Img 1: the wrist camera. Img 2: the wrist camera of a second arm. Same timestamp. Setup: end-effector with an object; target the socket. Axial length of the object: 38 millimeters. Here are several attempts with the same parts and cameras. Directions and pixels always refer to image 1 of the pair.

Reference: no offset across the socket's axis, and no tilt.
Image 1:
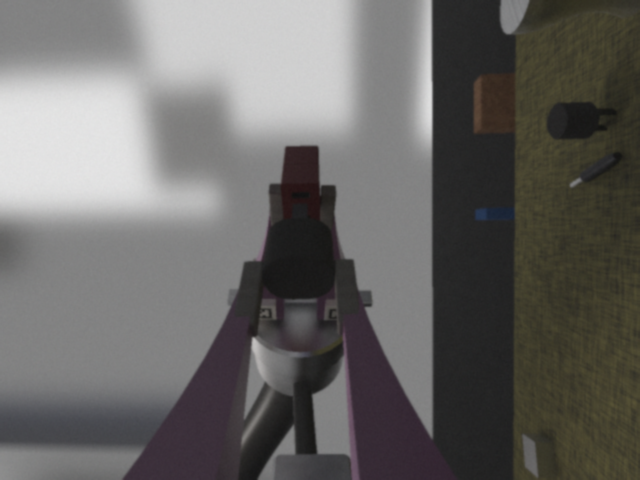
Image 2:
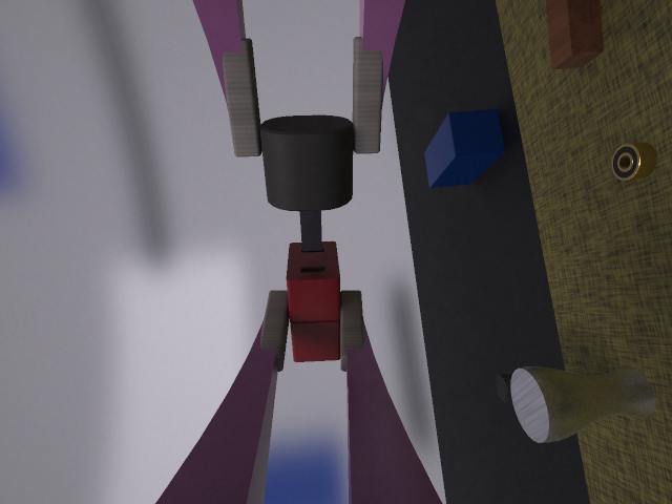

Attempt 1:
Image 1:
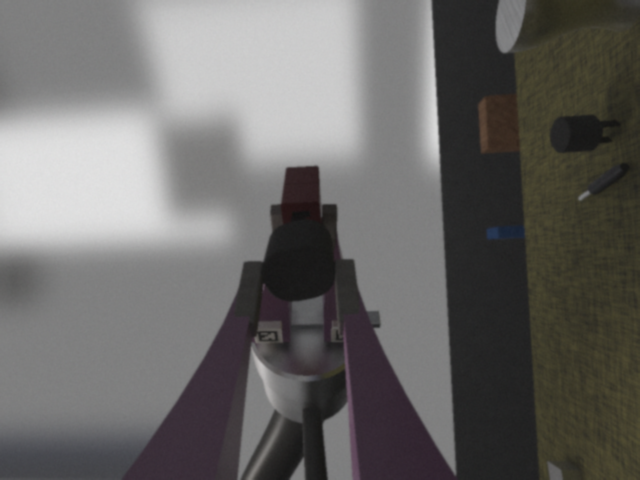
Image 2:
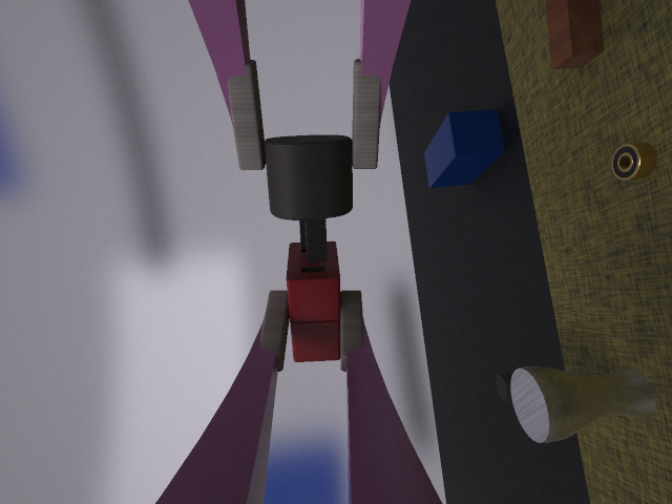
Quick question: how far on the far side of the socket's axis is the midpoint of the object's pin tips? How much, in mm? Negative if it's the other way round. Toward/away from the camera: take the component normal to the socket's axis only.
0.0
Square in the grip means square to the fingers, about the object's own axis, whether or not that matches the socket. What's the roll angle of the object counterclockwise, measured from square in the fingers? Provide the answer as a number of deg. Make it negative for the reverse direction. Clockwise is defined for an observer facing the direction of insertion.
13
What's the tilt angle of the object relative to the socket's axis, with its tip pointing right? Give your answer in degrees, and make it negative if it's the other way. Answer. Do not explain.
1
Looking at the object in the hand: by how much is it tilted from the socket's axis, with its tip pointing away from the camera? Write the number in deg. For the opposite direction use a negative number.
8
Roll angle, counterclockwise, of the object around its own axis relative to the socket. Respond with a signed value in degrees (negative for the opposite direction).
11
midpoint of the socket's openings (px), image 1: (302, 226)
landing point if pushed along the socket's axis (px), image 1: (302, 226)

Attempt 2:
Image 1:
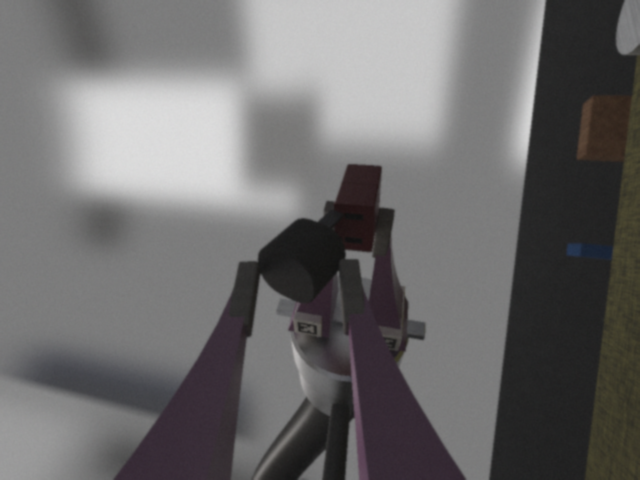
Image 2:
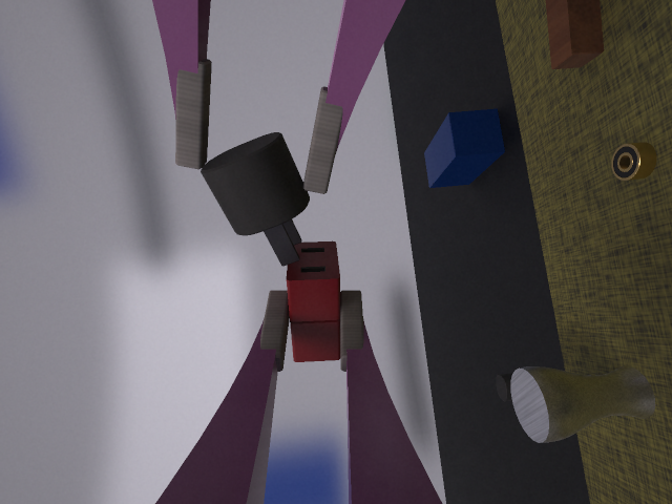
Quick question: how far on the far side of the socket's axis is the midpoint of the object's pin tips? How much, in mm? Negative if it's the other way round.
-0.9
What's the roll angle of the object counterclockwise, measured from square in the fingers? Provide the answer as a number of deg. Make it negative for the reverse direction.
-1
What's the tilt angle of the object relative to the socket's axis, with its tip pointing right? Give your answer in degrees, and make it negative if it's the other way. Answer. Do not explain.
20
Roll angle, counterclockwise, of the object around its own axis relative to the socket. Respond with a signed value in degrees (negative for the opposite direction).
-2
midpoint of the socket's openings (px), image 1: (353, 228)
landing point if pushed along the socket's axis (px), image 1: (338, 223)

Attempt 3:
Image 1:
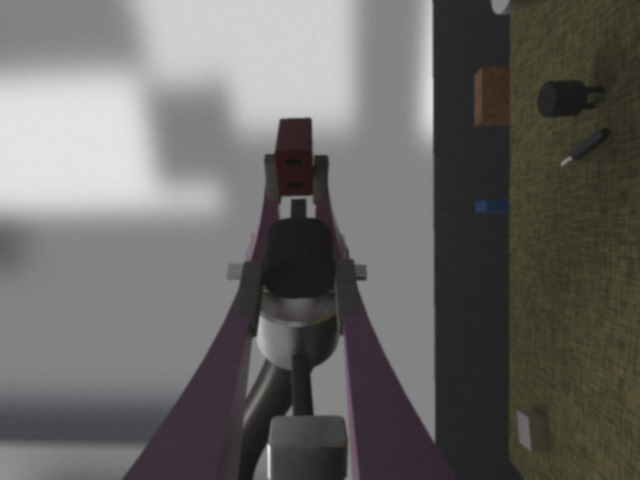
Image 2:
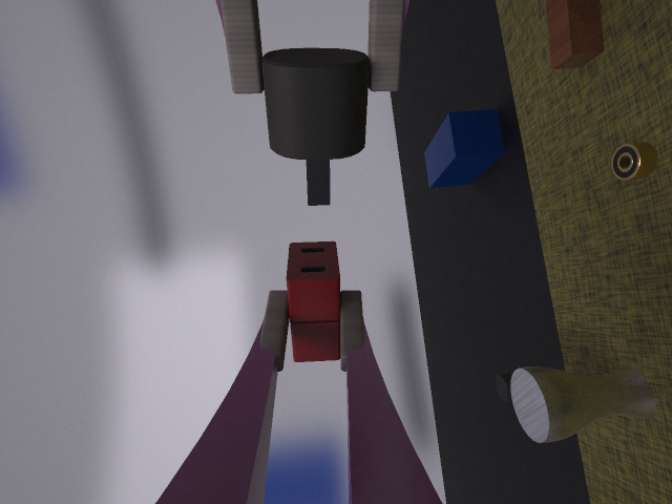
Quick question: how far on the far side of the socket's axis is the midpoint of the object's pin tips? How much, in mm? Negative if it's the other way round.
3.1
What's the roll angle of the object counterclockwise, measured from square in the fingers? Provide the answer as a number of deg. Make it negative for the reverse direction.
0
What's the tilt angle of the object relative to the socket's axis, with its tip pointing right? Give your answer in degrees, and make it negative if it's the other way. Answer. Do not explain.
-1
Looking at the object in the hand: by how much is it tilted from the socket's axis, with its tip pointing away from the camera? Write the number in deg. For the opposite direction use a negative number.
-6
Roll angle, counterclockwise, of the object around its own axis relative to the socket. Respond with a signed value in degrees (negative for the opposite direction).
0
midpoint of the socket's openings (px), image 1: (294, 174)
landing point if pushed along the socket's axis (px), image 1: (300, 180)

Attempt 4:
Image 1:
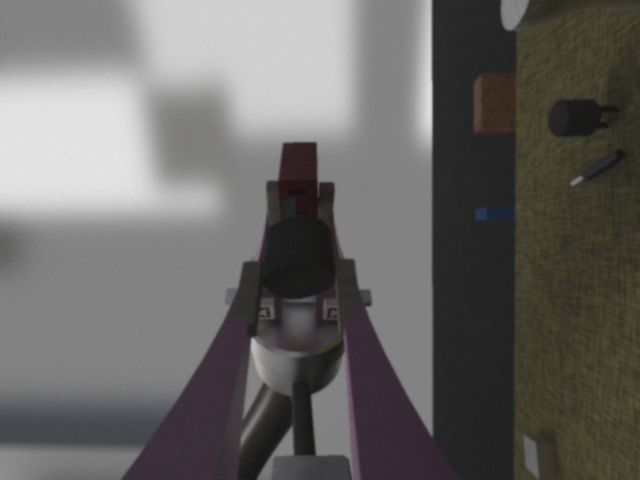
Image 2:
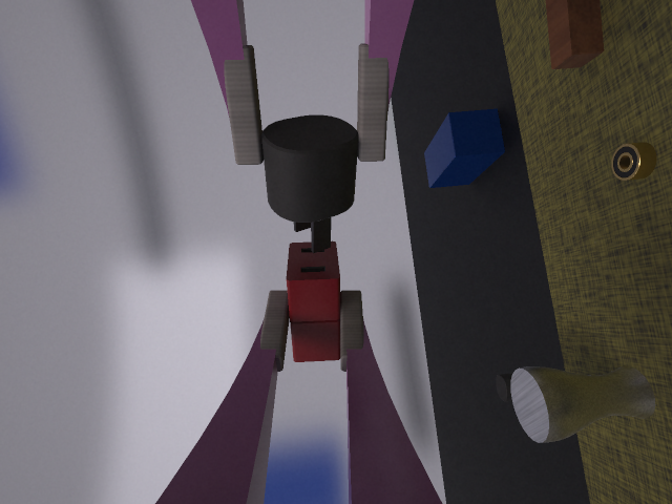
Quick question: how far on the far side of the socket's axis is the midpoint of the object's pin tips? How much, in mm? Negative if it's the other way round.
-2.6
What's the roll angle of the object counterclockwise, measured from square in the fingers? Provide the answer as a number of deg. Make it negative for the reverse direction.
27
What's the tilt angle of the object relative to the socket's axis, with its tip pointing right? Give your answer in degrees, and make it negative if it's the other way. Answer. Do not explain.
-3
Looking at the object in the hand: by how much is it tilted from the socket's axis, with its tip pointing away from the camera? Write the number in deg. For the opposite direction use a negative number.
-10
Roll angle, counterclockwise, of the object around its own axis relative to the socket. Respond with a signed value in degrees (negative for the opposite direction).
27
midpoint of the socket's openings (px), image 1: (299, 204)
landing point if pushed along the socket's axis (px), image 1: (298, 199)
